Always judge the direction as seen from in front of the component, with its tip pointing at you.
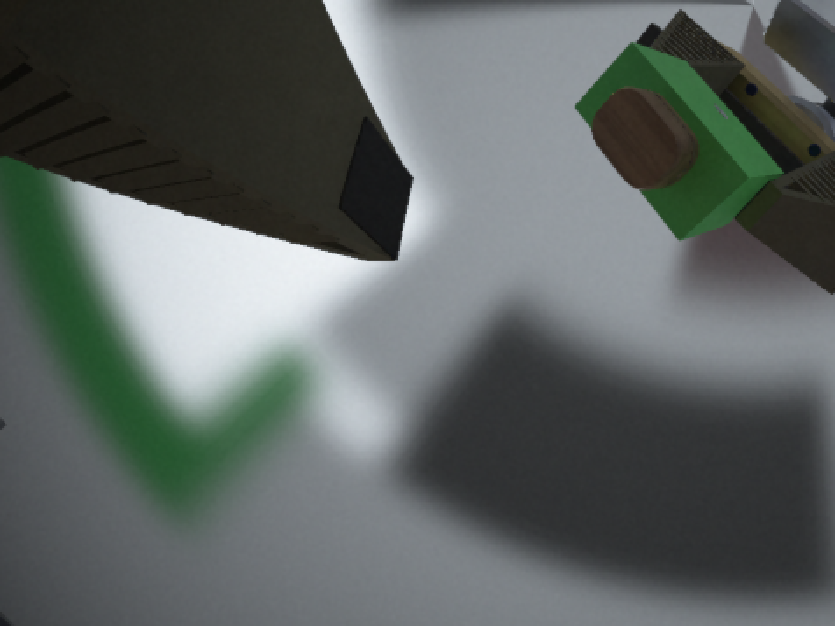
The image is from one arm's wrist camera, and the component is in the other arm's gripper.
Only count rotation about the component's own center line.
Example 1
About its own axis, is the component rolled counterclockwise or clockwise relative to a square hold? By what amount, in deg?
4.7° clockwise
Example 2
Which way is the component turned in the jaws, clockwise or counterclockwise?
clockwise
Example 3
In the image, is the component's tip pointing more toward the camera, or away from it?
toward
